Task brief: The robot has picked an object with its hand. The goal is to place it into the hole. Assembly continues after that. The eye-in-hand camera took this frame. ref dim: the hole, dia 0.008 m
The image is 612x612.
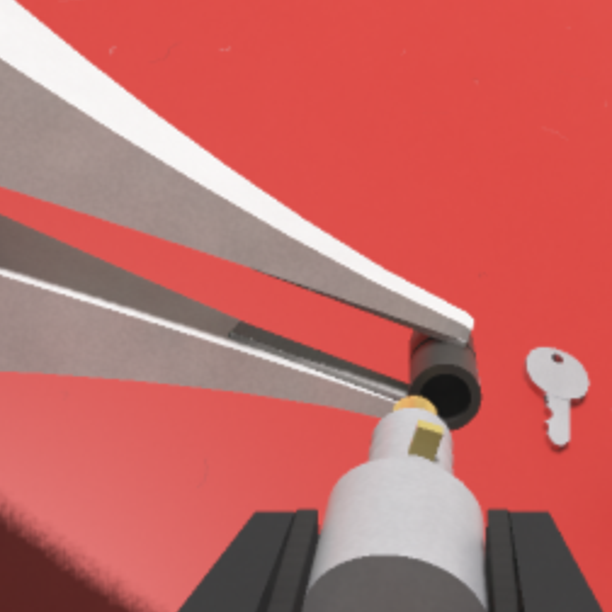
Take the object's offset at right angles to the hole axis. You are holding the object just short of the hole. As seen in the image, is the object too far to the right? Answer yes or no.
No
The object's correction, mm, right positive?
5 mm
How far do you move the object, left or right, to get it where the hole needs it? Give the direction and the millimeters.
5 mm right
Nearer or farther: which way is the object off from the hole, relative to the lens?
Farther
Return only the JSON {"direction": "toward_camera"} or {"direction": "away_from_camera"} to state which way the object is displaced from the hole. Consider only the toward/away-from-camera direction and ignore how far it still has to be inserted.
{"direction": "away_from_camera"}
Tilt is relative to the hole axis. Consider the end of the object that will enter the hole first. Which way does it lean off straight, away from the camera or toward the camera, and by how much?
Away from the camera, 2°
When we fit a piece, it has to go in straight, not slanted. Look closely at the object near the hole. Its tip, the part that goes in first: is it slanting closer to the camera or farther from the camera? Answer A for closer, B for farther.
B
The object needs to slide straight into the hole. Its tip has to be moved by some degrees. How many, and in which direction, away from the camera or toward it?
2 degrees, toward the camera.
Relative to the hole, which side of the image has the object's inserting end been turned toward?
Right
